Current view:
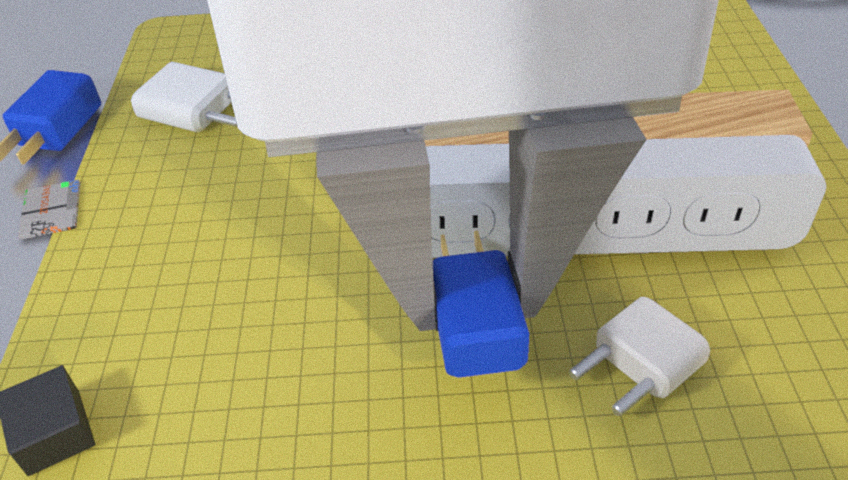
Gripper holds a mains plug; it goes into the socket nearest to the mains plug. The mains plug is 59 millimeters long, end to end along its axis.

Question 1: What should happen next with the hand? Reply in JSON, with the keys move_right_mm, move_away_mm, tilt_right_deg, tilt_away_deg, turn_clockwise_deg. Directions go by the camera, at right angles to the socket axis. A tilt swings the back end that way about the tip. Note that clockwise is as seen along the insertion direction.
{"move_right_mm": 0.0, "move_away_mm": -0.7, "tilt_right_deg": -8, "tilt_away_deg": 4, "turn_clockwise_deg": 0}

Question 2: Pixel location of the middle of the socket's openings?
(458, 221)

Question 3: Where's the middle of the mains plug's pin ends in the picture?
(459, 238)

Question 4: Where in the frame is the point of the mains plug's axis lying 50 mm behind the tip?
(483, 336)

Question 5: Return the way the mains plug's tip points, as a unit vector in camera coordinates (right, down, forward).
[-0.12, -0.65, 0.75]

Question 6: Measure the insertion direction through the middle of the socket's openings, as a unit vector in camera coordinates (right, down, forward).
[0.01, -0.71, 0.70]

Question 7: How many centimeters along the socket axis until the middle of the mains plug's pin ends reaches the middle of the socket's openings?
0.82 cm

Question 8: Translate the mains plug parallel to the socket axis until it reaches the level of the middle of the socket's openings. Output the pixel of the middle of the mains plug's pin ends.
(458, 223)

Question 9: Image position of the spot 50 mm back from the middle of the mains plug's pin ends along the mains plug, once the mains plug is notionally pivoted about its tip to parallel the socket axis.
(462, 345)

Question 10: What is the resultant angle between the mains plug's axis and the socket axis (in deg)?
8.7 deg
